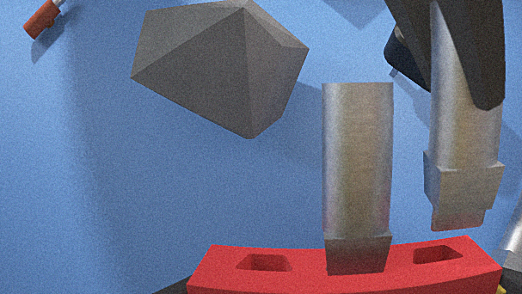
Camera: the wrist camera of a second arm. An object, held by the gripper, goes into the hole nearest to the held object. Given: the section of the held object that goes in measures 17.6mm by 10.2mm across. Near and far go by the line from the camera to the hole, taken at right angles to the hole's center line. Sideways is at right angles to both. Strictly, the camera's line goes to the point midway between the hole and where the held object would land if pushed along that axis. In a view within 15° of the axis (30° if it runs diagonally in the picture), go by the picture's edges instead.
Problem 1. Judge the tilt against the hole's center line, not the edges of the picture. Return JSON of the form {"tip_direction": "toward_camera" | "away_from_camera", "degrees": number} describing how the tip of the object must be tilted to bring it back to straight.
{"tip_direction": "toward_camera", "degrees": 5.7}
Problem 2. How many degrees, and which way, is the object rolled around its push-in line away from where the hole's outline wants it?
4.4° clockwise.
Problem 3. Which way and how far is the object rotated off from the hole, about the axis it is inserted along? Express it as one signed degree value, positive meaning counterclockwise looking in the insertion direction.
-4.4°
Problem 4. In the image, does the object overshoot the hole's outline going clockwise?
Yes.
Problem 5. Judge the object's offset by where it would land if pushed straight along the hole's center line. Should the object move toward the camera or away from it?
away
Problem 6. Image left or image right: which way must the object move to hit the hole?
Image left
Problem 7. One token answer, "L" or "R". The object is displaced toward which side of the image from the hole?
R
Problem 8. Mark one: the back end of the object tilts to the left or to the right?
right
